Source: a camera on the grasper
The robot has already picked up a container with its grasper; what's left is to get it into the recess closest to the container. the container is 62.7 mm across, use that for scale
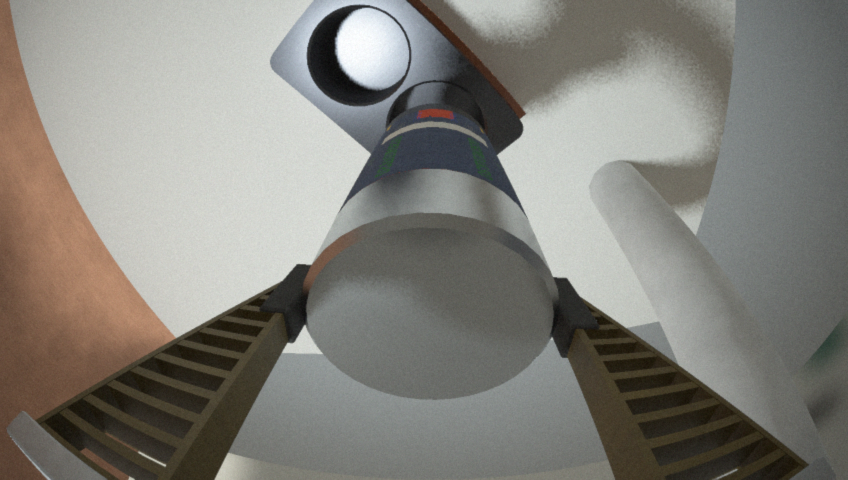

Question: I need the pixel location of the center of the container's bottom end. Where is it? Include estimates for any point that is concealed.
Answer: [434, 158]
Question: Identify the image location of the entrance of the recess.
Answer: [436, 129]
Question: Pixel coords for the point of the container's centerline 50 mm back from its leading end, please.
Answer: [433, 196]
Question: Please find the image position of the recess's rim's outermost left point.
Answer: [388, 128]
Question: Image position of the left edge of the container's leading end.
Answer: [381, 156]
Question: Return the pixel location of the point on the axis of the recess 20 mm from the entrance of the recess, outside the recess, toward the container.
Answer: [436, 139]
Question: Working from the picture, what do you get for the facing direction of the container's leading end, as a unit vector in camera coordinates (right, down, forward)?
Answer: [0.04, -0.53, 0.84]
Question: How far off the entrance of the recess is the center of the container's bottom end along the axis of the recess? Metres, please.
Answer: 0.0696 m
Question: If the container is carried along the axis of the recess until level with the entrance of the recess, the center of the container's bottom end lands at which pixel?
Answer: [436, 120]
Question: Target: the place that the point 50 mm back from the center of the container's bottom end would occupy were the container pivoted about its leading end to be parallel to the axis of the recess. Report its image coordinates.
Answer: [432, 206]
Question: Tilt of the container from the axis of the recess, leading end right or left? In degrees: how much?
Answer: 0 deg
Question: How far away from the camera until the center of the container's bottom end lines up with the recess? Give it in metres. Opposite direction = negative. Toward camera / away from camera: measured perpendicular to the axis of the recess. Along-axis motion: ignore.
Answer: +0.0073
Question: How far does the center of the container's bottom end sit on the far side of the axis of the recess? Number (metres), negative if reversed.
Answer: -0.0073
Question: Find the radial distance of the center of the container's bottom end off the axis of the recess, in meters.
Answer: 0.0073 m
